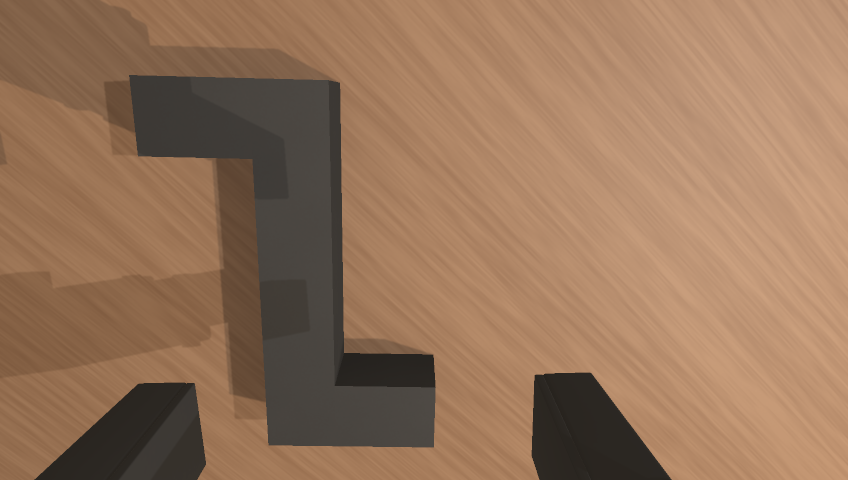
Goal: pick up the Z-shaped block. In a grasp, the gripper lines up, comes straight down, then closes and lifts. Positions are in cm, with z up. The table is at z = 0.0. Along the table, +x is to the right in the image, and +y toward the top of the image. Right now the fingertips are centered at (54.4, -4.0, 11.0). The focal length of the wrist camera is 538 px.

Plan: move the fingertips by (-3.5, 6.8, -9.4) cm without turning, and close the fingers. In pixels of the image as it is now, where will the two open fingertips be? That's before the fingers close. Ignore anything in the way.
(184, 59) and (371, 55)

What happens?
A finger hits the Z-shaped block on the way in.

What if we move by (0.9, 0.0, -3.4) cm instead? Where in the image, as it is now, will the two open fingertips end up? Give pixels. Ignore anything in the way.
(292, 340) and (538, 334)

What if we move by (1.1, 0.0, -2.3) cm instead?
(293, 361) and (560, 355)

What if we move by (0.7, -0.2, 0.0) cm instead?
(242, 434) and (570, 426)

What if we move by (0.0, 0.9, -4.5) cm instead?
(266, 287) and (497, 282)

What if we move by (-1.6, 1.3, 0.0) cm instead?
(102, 359) and (446, 351)

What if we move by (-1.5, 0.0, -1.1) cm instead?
(144, 391) and (443, 384)
